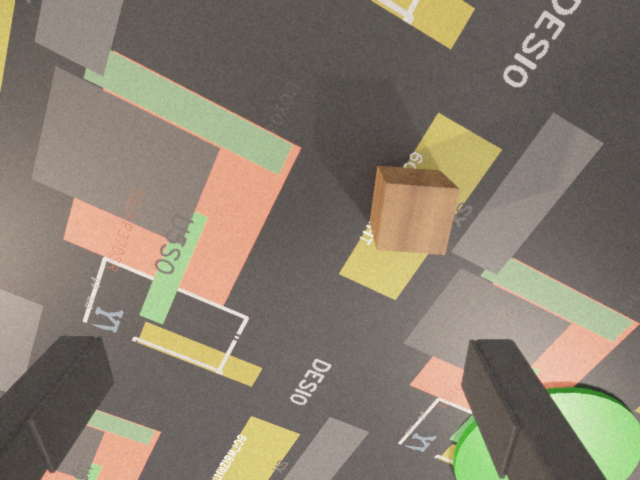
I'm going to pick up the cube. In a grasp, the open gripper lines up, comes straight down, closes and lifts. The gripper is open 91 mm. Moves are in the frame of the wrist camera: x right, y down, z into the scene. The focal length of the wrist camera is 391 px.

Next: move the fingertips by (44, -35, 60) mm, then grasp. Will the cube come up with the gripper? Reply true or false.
true
